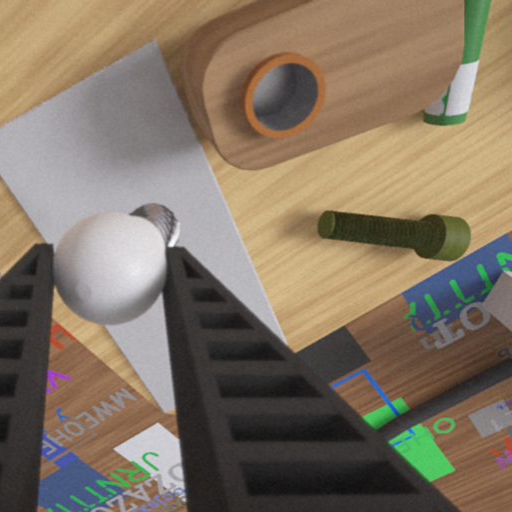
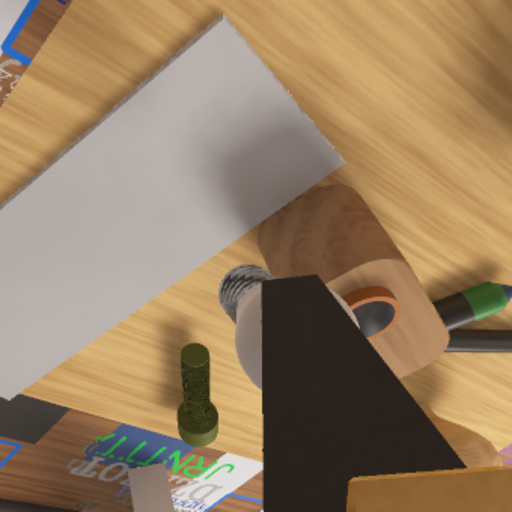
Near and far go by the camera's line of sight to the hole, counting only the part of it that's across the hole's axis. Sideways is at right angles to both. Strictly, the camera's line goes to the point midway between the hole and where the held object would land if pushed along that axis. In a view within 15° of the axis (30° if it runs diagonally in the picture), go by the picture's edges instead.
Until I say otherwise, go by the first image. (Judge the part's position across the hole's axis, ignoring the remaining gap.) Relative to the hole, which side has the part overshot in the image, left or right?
Left
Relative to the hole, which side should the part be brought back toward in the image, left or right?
Right
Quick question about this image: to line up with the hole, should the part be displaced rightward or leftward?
It should be displaced rightward.
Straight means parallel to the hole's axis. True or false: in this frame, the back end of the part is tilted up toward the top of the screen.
True
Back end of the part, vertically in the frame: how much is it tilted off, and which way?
8°, up
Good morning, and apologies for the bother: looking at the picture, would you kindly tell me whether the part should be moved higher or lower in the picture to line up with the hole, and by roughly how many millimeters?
Higher, by 31.5 mm
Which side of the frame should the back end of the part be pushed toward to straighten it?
Right
